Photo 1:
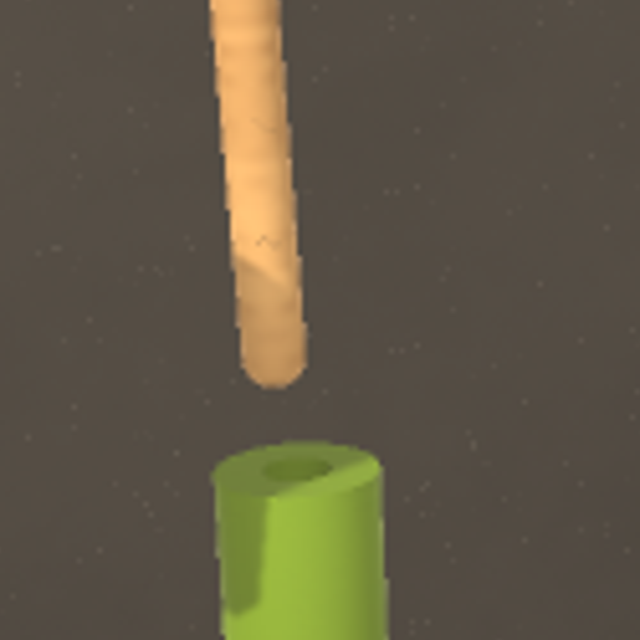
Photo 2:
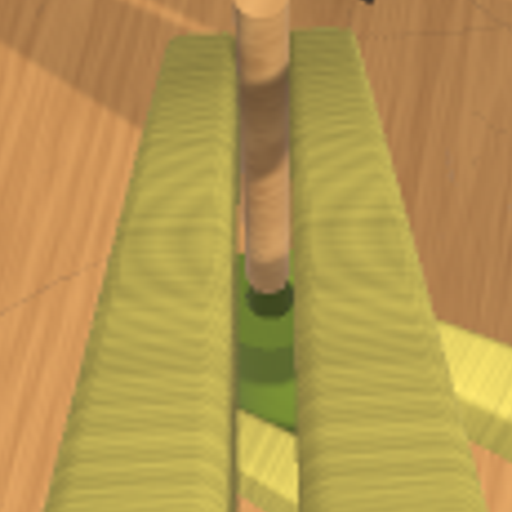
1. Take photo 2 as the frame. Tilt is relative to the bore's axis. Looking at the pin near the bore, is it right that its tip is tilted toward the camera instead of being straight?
No
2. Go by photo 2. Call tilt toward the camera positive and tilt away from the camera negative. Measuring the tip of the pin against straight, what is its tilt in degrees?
-2°
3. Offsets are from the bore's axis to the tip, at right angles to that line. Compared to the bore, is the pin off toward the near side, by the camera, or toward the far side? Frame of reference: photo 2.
Toward the near side, 1.1 mm.
